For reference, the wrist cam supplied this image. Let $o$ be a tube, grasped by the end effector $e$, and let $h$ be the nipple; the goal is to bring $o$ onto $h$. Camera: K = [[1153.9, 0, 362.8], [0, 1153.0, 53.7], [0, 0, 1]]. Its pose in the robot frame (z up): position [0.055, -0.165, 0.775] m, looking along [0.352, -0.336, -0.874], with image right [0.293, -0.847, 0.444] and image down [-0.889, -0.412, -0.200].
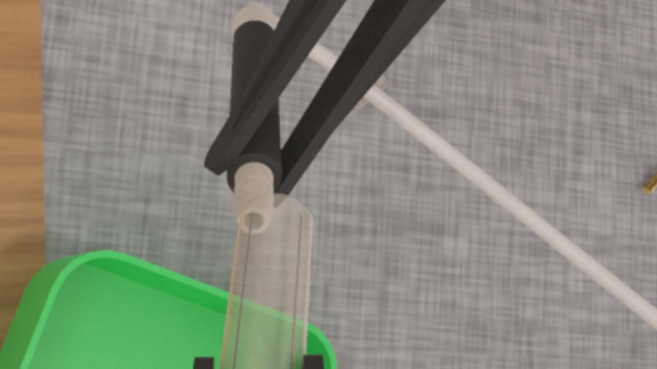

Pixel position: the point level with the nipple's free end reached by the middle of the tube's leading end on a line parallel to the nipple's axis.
(274, 130)
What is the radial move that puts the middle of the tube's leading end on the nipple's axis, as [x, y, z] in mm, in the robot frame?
[-11.8, -5.2, -10.7]
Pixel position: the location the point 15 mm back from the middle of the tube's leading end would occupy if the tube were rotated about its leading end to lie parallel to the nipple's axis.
(277, 288)
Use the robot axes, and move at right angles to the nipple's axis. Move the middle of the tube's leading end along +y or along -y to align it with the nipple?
-y
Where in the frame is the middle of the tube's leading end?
(276, 219)
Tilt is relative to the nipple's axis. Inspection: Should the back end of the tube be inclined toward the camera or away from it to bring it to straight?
The back end should be inclined 9° toward the camera.
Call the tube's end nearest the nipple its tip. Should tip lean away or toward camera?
away
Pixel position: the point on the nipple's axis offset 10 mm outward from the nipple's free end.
(253, 258)
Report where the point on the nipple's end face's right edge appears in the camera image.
(269, 220)
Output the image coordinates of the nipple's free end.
(253, 220)
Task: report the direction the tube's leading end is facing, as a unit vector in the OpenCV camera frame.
[0.00, -0.57, 0.82]
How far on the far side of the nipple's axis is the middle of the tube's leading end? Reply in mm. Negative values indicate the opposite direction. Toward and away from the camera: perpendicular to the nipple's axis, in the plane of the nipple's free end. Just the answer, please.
-16.4
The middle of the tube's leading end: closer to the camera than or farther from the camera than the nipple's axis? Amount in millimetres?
16.4 mm closer
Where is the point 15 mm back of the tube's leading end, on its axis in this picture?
(268, 303)
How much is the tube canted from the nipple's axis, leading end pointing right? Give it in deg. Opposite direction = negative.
+4
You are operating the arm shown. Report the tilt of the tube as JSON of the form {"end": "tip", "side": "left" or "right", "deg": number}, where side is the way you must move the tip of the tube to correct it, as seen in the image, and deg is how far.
{"end": "tip", "side": "left", "deg": 4}
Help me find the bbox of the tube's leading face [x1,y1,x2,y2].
[239, 192, 312, 246]
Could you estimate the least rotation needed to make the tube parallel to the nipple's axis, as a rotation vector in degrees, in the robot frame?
[0, 10, -1]
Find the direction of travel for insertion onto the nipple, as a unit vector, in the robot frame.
[0.68, -0.05, -0.73]
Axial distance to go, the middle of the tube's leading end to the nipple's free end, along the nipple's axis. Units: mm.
24.0 mm
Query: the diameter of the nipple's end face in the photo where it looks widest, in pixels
32
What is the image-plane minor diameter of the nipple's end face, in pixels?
26
